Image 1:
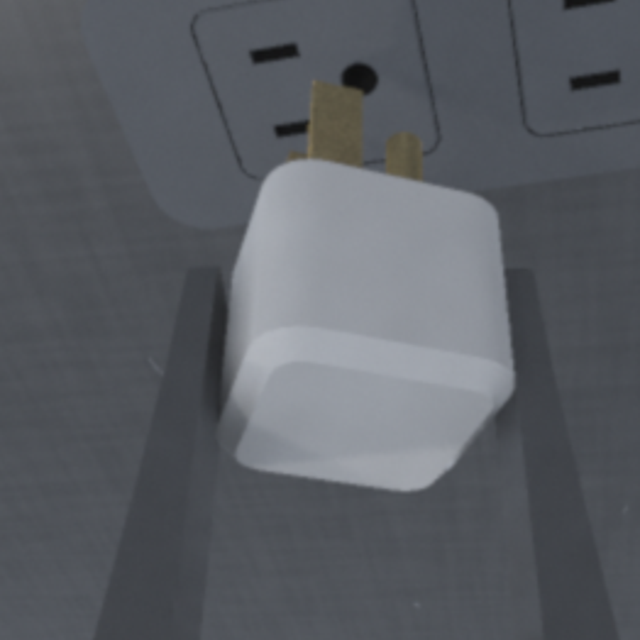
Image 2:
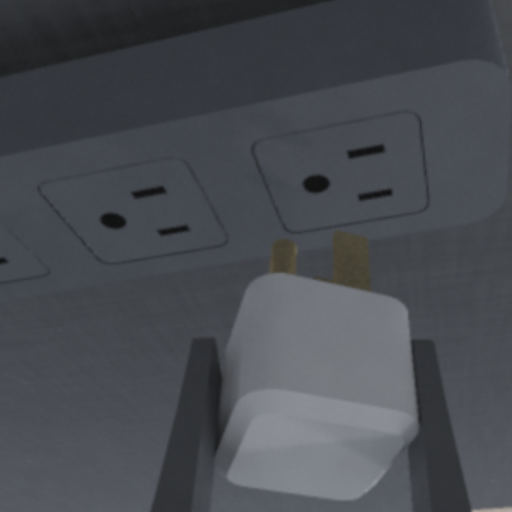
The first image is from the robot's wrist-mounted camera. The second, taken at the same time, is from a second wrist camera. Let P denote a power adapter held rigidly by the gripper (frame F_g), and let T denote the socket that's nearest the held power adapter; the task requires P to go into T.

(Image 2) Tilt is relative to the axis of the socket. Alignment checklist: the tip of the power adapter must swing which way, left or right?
left

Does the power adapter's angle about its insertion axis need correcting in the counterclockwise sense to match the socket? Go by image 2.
Yes.

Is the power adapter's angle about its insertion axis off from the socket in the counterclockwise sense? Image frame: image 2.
No.

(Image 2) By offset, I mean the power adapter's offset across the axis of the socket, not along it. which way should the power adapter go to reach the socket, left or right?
right

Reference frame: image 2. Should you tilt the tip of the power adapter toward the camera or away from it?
toward

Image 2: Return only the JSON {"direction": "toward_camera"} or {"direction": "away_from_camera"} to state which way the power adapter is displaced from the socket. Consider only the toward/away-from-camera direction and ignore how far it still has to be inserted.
{"direction": "away_from_camera"}

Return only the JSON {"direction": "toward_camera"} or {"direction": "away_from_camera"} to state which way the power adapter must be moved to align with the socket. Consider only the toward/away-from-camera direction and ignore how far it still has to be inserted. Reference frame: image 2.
{"direction": "toward_camera"}
